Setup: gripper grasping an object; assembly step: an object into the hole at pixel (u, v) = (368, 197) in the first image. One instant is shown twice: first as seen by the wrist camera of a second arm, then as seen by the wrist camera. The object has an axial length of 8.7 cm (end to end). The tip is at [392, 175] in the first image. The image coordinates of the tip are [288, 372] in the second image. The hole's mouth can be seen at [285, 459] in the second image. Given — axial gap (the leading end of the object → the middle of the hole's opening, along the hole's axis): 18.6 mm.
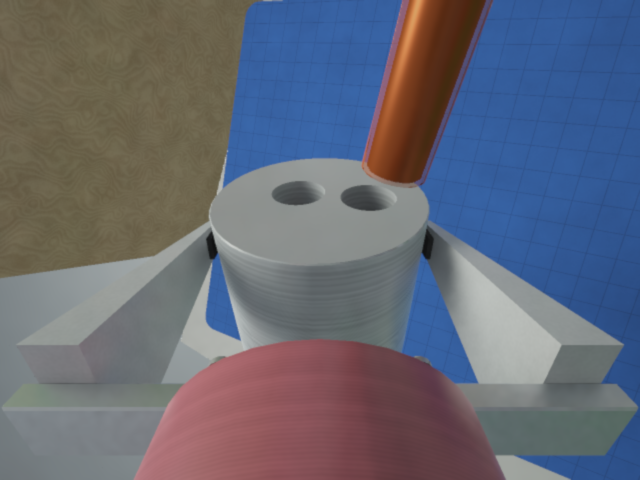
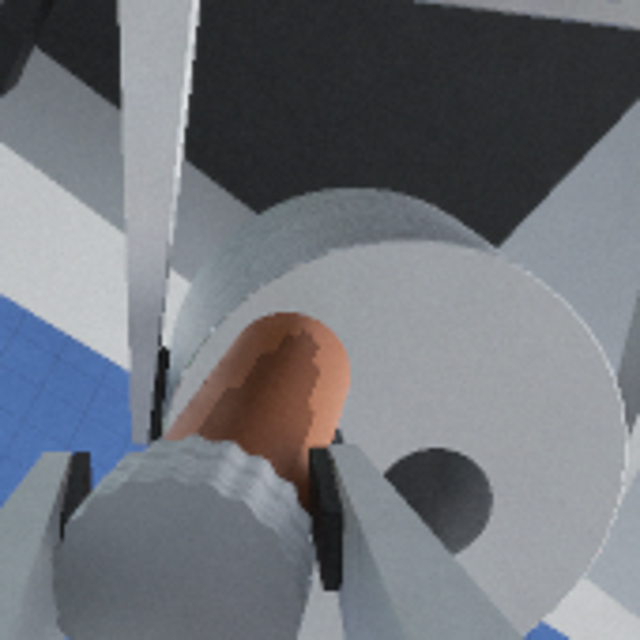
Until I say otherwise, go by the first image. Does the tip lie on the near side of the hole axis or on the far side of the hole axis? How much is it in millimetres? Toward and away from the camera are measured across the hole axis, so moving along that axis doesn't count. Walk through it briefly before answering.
The first image: tip at [392, 175], hole at [368, 197]
The second image: tip at [288, 372], hole at [285, 459]
Let g be the gap along the axis, d the offset away from the first image's camera, and s the offset to the right in the first image
s ≈ 7.8 mm
In the first image it looks 7.3 mm out along the axis: 0.89 g + 0.46 d - 0.02 s = 7.3
In the second image it looks -13.8 mm out along the axis: 0.33 g + 0.82 d - 0.47 s = -13.8
Solving: g = 18.6 mm, d = -19.9 mm
Answer: 19.9 mm to the near side
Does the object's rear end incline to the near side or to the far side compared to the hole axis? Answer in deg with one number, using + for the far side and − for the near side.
4
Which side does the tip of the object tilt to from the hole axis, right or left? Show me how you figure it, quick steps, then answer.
Tip at [392, 175]
30 mm back along its center line: [424, 70]
If it were straight, that would be at [404, 68]
The difference has a component of 21.5 px right
At about 3.88 px/mm, that's 21.5 / 3.88 = 5.5 mm
Its rear end leans asin(5.5 / 30) = 11° that way, so its tip points left
Answer: left
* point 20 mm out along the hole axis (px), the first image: [371, 148]
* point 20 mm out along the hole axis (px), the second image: [293, 497]
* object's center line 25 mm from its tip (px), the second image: [265, 416]
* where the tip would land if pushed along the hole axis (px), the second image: [281, 345]
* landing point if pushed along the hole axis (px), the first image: [386, 224]
